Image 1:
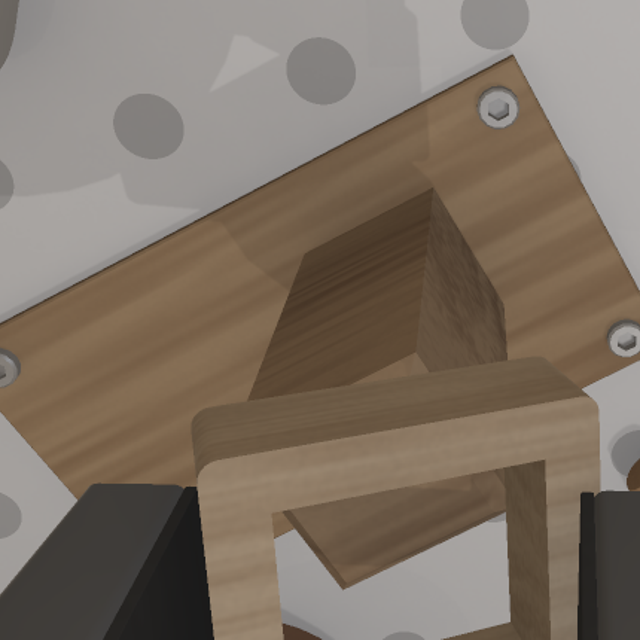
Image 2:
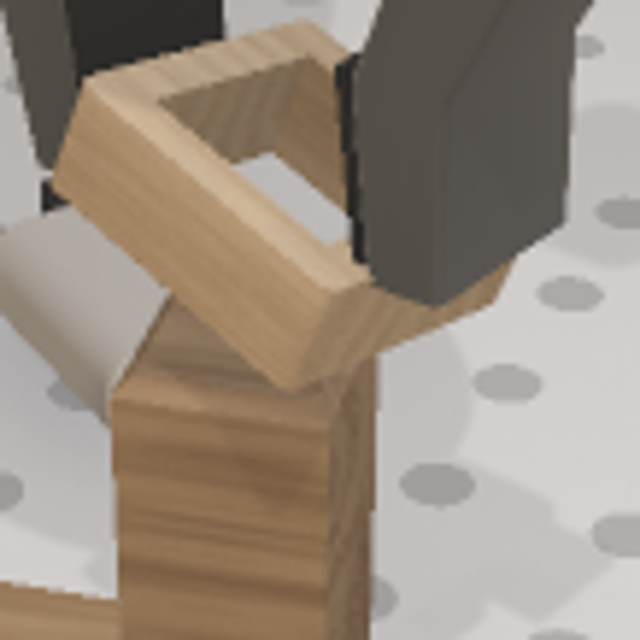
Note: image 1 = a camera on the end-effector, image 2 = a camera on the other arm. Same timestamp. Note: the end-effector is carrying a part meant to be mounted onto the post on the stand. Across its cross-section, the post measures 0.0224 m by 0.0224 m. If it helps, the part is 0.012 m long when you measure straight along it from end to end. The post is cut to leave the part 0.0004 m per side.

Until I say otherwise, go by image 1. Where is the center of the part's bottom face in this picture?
(392, 543)

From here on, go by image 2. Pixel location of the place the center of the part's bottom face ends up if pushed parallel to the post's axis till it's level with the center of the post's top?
(276, 341)

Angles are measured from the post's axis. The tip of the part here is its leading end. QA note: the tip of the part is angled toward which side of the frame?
Left

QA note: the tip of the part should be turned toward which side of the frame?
Right

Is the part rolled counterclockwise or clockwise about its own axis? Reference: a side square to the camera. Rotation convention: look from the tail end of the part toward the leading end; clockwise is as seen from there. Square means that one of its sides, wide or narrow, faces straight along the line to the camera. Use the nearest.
clockwise

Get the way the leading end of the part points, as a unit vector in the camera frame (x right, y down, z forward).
[-0.33, 0.72, 0.61]

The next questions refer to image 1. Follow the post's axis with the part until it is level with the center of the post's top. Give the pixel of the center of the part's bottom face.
(399, 474)

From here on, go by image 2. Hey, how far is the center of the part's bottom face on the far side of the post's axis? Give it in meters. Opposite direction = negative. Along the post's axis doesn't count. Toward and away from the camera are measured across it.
-0.0007

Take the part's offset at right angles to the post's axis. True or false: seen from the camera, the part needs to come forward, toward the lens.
False

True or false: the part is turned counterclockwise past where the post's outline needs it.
False

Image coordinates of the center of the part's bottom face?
(276, 244)

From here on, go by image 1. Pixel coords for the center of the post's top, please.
(376, 487)

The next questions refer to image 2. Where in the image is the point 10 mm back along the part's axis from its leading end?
(310, 163)

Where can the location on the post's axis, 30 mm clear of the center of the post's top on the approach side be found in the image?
(246, 68)

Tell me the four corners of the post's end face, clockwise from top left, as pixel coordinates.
(186, 279), (358, 303), (315, 400), (132, 373)

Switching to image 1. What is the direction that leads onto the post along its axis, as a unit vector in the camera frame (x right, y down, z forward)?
[-0.09, -0.37, 0.92]

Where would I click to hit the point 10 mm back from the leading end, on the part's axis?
(416, 596)

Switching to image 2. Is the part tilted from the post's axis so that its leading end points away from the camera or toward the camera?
away

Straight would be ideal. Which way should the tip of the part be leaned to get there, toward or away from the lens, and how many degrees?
Toward the lens, 5°

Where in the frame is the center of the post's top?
(248, 337)
